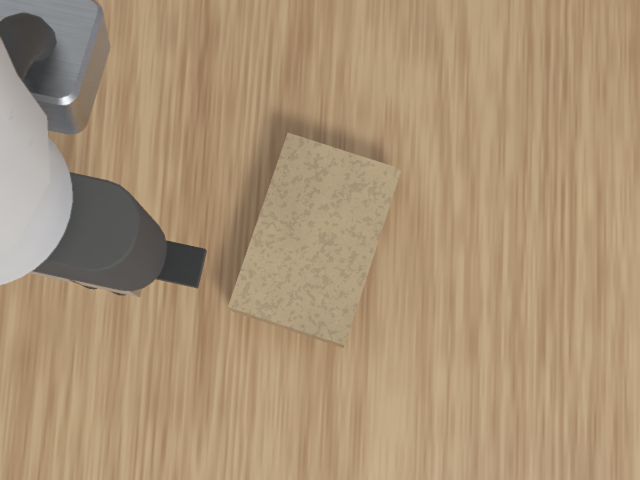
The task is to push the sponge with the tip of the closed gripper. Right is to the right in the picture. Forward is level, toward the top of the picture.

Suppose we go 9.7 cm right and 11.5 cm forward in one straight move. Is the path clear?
Yes
